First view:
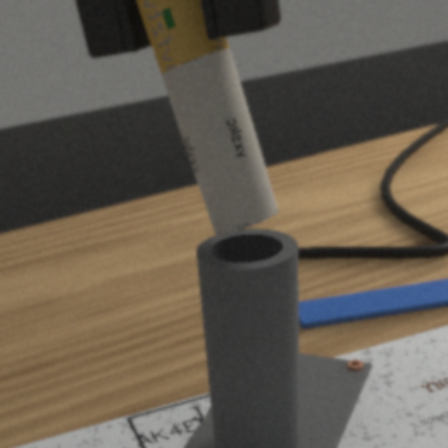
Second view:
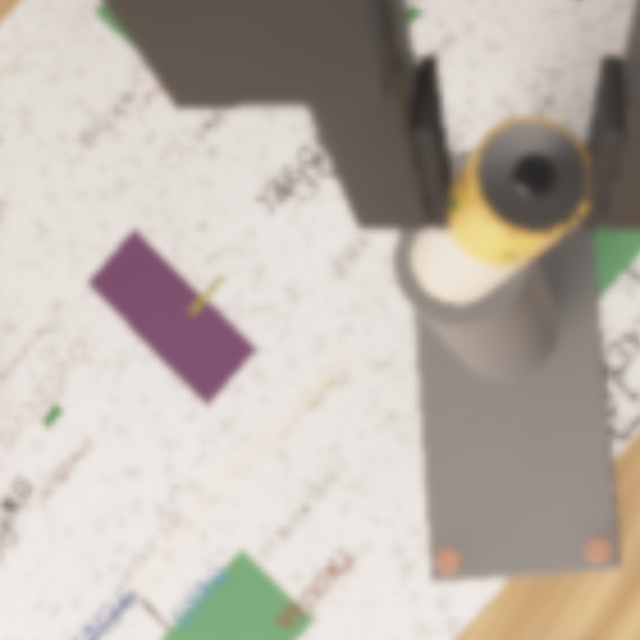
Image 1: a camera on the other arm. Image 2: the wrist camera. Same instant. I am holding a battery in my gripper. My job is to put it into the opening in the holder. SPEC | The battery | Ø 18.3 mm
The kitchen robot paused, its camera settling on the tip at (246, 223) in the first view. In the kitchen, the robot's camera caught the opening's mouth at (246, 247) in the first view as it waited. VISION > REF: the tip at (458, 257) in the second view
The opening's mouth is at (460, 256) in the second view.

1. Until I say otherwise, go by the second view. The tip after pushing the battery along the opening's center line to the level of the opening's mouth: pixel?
(463, 265)
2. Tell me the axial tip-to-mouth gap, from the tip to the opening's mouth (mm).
6.3
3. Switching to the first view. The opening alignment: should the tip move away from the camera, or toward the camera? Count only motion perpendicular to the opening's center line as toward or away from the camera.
toward
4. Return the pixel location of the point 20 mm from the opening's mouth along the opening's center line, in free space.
(243, 174)
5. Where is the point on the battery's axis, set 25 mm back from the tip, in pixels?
(217, 129)
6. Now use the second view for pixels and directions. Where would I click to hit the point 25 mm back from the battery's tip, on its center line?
(481, 232)
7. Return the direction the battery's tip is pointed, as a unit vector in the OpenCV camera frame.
[-0.21, 0.12, 0.97]
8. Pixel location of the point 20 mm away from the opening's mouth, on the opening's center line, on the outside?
(442, 228)
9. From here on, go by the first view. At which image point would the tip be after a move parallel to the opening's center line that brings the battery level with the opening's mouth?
(247, 244)
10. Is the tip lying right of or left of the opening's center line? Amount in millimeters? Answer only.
0.3 mm right
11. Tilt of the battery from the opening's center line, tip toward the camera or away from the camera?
toward
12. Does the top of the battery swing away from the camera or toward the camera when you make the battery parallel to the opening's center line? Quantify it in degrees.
13° toward
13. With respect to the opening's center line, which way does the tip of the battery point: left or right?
right
